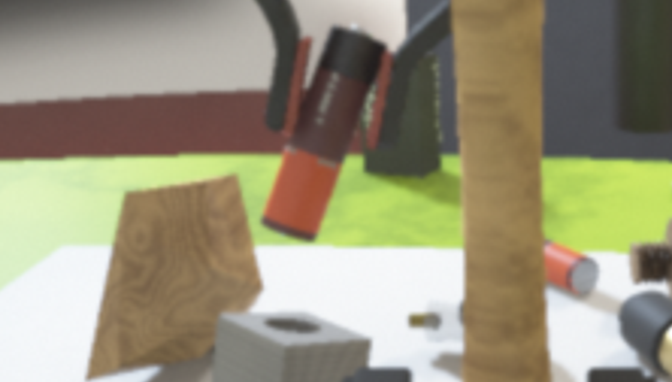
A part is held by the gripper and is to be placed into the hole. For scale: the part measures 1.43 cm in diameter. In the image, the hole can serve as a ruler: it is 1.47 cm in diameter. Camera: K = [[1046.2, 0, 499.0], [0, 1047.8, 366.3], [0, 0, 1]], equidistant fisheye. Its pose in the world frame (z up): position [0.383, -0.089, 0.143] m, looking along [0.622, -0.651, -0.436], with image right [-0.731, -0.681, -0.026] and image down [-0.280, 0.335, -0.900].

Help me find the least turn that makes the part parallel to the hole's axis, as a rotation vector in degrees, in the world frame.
[-9, 7, 2]
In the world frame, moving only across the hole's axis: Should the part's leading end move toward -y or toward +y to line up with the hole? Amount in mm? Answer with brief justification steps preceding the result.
Move to the right ≈ 4.1 mm, along [-0.61, -0.76, -0.22]
Move away from the viewer ≈ 4.6 mm, along [0.79, -0.59, -0.17]
y: 4.1 × -0.76 + 4.6 × -0.59 = -5.8 mm
Answer: 5.8 mm -y
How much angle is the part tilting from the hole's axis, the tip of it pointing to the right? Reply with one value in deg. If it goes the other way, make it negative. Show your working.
Tip at x=287, y=232
50 mm back along its center line: x=360, y=34
If it were straight, that would be at x=317, y=23
The difference has a component of 44.2 px to the right
At about 4.27 px/mm, that's 44.2 / 4.27 = 10.4 mm
Its tail end leans asin(10.4 / 50) = 12° that way, so its tip points to the left
Answer: -12
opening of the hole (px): x=292, y=325
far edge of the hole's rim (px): x=293, y=318
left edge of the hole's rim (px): x=263, y=321
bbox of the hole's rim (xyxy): [263, 317, 322, 333]
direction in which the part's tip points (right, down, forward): [-0.36, 0.91, 0.20]
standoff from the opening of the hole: 23.3 mm
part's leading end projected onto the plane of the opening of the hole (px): x=275, y=327
